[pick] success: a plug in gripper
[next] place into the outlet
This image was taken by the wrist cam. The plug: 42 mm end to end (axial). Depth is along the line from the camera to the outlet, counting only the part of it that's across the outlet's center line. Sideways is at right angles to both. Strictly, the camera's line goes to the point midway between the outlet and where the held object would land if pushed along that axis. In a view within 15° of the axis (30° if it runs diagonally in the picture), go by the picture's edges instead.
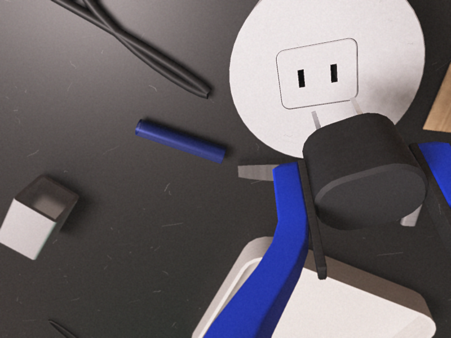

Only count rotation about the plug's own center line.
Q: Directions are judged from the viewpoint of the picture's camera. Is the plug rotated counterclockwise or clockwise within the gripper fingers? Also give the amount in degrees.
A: counterclockwise, 12.3°

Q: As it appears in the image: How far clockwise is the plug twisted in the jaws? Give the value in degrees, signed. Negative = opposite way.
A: -12.3
